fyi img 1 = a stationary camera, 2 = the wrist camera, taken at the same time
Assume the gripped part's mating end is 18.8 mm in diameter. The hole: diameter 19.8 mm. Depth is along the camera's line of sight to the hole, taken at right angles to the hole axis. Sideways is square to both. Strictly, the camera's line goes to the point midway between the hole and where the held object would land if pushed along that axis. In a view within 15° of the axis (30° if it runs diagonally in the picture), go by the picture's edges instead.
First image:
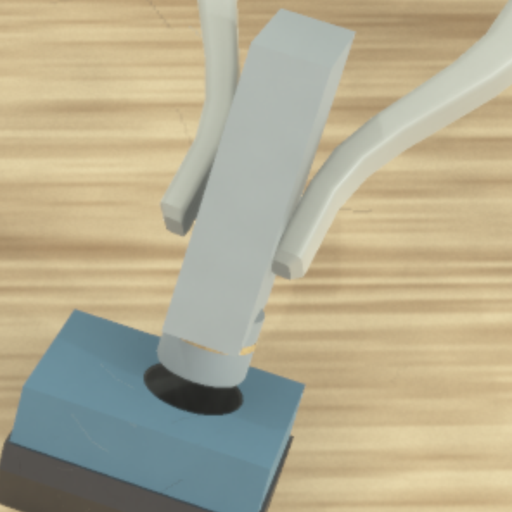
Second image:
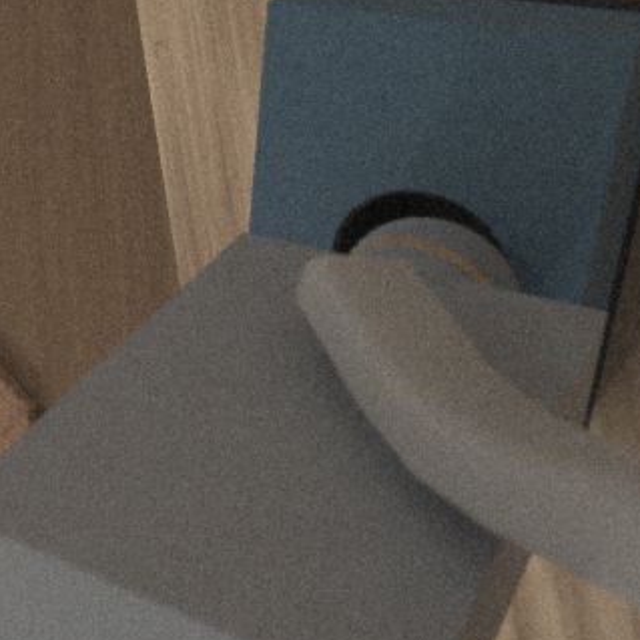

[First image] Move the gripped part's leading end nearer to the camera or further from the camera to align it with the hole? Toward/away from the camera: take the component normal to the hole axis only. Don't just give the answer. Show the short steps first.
The first image: tip at (199, 366), hole at (193, 388)
The second image: tip at (431, 289), hole at (416, 272)
Let g be the gap along the axis, d the offset away from the first image's camera, and s the offset to the right in the first image
s ≈ 0.1 mm
In the first image it looks 4.6 mm out along the axis: 0.88 g + 0.47 d = 4.6
In the second image it looks 0.2 mm out along the axis: 0.51 g - 0.55 d + 0.66 s = 0.2
Solving: g = 3.6 mm, d = 3.1 mm
Final answer: Nearer

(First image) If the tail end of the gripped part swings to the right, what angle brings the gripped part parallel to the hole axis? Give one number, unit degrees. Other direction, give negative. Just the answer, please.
-2

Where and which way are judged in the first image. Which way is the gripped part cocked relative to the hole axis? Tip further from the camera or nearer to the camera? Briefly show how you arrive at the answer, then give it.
Tip at (199, 366)
50 mm back along its center line: (271, 141)
If it were straight, that would be at (261, 148)
The difference has a component of 9.8 px further from the camera
At about 1.88 px/mm, that's 9.8 / 1.88 = 5.2 mm
Its tail end leans asin(5.2 / 50) = 6° that way, so its tip points nearer to the camera
Final answer: Nearer

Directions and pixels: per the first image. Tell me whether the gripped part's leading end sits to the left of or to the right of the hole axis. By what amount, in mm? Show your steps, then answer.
Tip at (199, 366), hole at (193, 388)
Gap along the axis ≈ 3.5 mm
Pushed straight in, it lands at (195, 381)
Its miss has a component of 0.6 px to the right
Scale that way ≈ 4.92 px/mm
Offset = 0.6 / 4.92 = 0.1 mm
Final answer: 0.1 mm right
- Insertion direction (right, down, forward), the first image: [-0.19, 0.87, 0.45]
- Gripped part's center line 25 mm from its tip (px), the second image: (358, 388)
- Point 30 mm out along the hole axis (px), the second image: (298, 373)
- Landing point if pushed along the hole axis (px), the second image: (443, 278)

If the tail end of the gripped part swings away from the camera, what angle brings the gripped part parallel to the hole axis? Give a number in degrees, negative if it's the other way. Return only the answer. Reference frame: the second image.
2

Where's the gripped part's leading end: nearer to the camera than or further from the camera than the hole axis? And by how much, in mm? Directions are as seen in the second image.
1.8 mm nearer
